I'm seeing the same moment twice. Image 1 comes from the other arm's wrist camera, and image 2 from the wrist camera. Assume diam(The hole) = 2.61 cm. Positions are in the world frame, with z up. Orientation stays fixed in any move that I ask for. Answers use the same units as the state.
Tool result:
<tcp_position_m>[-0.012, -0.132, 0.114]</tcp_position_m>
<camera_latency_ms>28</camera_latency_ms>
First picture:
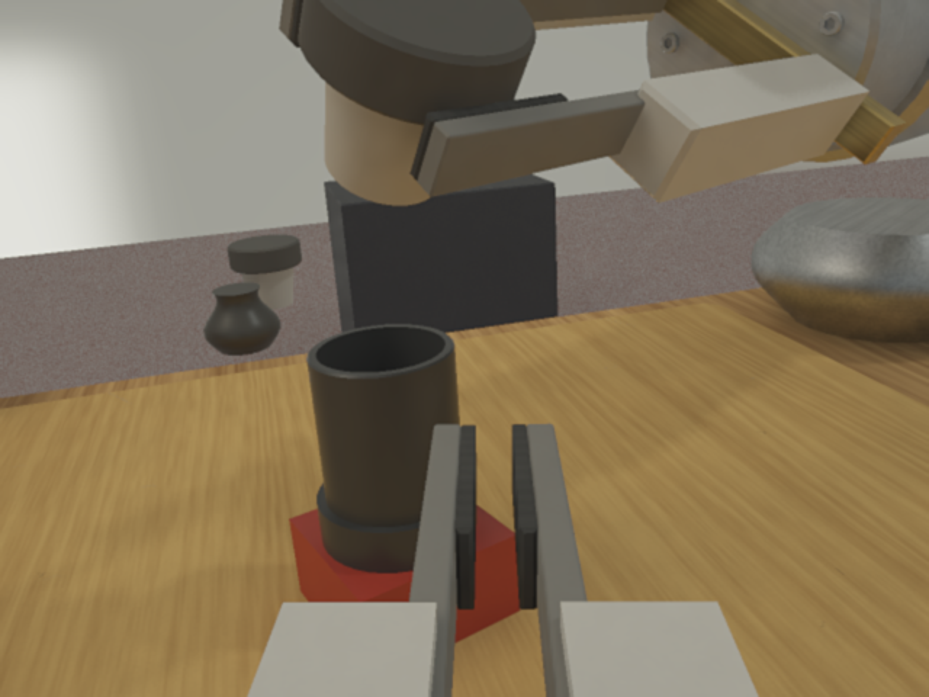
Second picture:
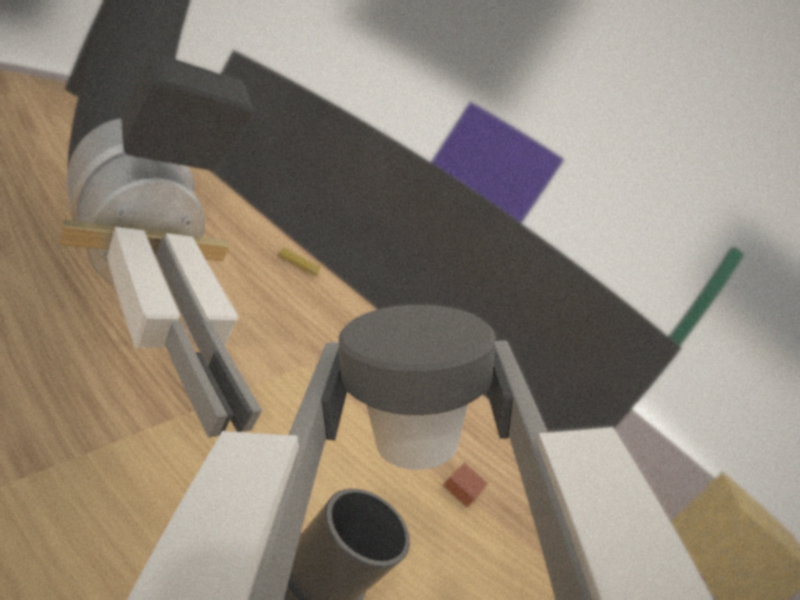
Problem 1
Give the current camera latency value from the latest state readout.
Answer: 28 ms
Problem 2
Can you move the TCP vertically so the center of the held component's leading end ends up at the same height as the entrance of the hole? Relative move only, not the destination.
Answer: [0.000, 0.000, -0.036]
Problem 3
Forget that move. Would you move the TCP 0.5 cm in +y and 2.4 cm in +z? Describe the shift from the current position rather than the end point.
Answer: [0.000, 0.005, 0.024]
